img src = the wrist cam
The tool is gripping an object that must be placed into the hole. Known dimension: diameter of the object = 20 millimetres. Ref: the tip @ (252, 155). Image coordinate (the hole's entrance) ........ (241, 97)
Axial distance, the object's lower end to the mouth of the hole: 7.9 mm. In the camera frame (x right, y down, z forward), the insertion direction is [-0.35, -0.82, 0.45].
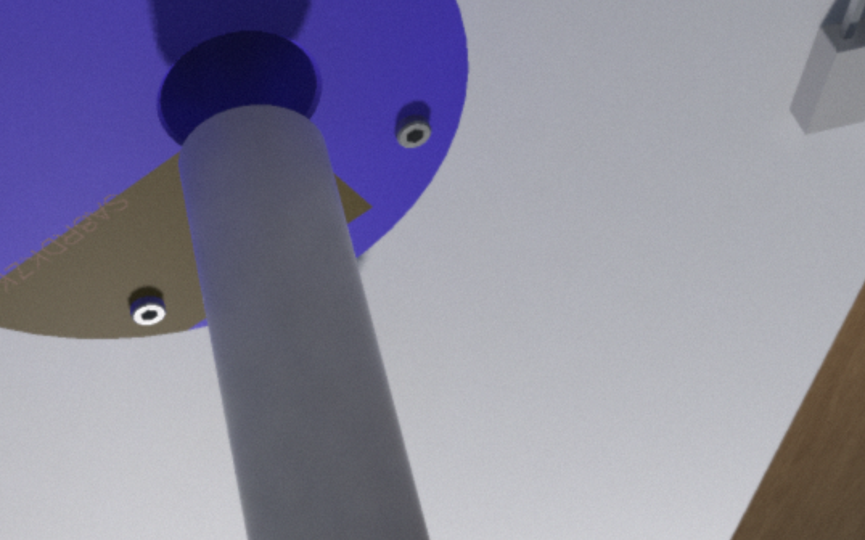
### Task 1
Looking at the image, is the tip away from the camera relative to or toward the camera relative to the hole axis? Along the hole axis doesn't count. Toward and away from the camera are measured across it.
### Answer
away
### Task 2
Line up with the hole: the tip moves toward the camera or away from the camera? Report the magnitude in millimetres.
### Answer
3 mm toward
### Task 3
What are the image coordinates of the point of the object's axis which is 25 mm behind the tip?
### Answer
(284, 298)
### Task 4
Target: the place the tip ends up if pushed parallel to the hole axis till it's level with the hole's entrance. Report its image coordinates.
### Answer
(238, 114)
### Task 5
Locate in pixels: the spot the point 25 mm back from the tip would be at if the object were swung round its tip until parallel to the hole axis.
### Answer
(302, 295)
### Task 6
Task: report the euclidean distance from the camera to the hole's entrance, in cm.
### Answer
18.4 cm
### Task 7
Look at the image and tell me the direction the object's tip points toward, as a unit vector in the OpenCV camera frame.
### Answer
[-0.27, -0.84, 0.48]
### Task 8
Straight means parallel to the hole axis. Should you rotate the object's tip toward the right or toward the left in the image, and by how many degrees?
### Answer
Toward the left, 5°
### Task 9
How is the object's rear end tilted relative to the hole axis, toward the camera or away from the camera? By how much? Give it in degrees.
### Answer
1 deg toward
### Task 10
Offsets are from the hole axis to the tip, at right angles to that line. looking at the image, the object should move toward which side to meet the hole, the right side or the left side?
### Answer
the right side
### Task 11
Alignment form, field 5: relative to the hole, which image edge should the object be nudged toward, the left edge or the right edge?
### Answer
Right edge
